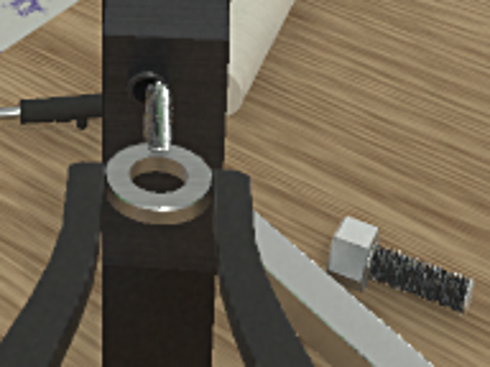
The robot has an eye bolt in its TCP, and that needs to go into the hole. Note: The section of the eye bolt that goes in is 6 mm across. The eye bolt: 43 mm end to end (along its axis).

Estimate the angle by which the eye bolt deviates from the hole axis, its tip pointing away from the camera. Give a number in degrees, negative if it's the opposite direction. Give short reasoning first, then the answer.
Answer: Tip at (158, 93)
30 mm back along its center line: (158, 175)
If it were straight, that would be at (157, 183)
The difference has a component of 7.2 px nearer to the camera
At about 3.91 px/mm, that's 7.2 / 3.91 = 1.8 mm
Its back end leans asin(1.8 / 30) = 3° that way, so its tip points further from the camera
Answer: 3
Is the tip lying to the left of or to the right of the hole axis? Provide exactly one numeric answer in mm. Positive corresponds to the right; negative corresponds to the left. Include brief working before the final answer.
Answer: Tip at (158, 93), hole at (148, 91)
Gap along the axis ≈ 0.3 mm
Pushed straight in, it lands at (158, 92)
Its miss has a component of 10.4 px to the right
Scale that way ≈ 4.45 px/mm
Offset = 10.4 / 4.45 = 2.3 mm
Answer: 2.3
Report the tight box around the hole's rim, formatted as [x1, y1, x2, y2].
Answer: [132, 78, 163, 103]
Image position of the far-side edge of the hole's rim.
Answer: (147, 103)
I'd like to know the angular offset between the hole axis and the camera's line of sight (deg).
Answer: 36
